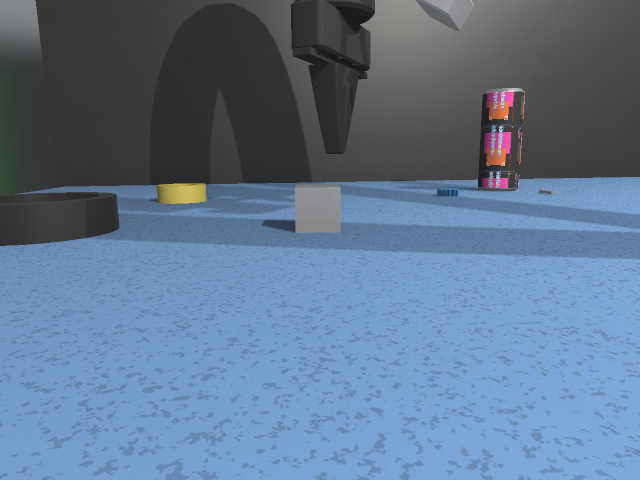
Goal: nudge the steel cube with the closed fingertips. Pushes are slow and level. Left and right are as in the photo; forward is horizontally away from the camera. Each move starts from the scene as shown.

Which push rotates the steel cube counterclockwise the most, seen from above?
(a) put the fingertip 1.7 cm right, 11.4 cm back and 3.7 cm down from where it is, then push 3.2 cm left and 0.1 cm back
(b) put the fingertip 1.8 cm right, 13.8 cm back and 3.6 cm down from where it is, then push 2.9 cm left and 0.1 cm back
(a)
